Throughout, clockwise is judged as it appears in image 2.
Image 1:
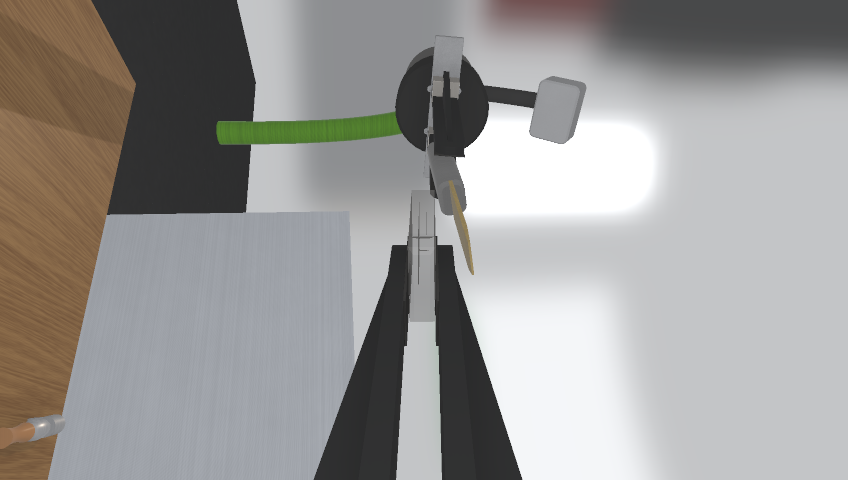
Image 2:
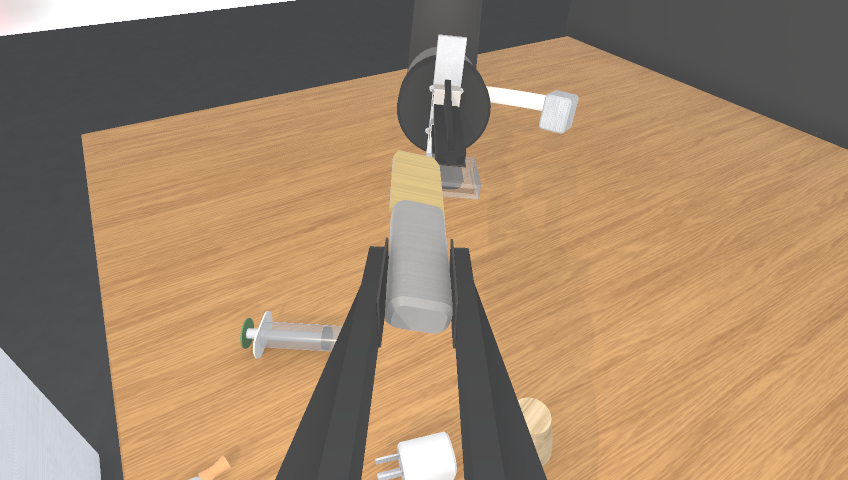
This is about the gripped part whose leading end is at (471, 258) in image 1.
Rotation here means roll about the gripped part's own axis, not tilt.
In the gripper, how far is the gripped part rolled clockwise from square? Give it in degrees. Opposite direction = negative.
14
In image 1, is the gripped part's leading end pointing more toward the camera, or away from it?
toward
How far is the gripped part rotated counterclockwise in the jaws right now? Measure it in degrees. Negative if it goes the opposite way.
-14
